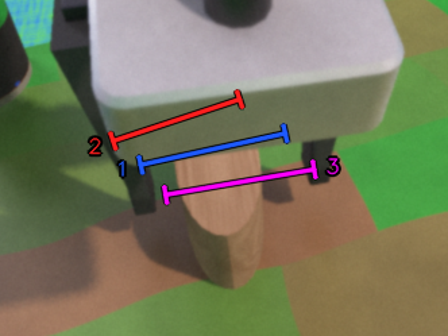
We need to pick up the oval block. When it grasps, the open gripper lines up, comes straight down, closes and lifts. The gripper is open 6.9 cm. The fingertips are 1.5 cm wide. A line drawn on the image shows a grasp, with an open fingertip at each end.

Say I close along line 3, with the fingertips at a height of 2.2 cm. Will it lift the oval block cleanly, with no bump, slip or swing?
Yes
